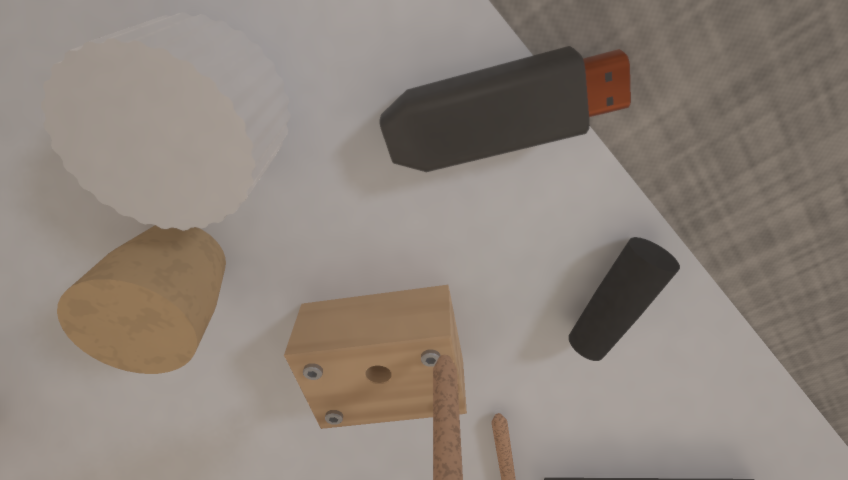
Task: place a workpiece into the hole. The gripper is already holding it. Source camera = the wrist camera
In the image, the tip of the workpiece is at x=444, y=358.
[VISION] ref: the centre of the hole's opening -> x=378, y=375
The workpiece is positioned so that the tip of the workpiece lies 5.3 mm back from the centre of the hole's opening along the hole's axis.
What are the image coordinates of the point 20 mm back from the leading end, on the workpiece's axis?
x=447, y=445

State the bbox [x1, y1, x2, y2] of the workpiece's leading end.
[438, 354, 450, 363]

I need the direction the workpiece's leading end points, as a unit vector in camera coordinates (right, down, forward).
[0.00, -0.56, 0.83]

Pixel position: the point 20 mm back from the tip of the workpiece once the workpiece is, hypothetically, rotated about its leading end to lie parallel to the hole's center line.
x=447, y=445

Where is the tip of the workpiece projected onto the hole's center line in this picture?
x=376, y=393

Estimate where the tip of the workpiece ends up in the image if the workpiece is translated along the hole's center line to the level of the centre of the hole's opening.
x=444, y=340

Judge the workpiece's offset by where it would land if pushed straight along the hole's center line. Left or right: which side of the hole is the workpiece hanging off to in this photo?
right

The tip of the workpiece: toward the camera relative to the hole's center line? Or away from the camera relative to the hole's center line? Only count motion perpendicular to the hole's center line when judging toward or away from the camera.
toward

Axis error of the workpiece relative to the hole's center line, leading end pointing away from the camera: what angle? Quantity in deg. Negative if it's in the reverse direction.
0
